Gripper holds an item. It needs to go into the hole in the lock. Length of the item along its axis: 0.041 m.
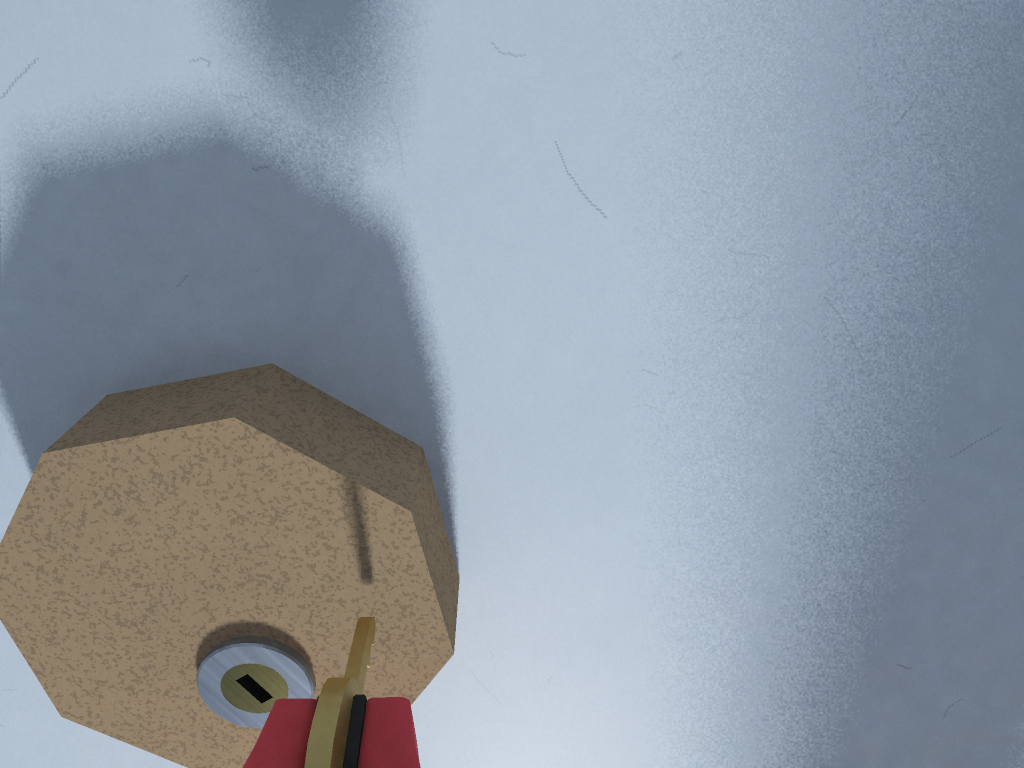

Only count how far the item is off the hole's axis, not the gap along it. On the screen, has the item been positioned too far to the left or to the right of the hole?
It has been positioned too far to the right.
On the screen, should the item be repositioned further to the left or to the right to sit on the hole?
It should be repositioned further to the left.
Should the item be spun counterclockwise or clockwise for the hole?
Counterclockwise
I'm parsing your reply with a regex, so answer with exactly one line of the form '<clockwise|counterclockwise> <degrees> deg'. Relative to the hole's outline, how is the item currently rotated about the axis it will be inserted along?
clockwise 33 deg
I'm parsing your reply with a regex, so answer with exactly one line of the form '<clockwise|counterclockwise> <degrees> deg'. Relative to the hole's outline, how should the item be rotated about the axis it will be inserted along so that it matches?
counterclockwise 33 deg
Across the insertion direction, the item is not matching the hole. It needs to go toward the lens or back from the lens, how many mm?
Back from the lens, 23.4 mm.
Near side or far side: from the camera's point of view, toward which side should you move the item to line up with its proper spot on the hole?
Far side
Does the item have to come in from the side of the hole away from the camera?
No
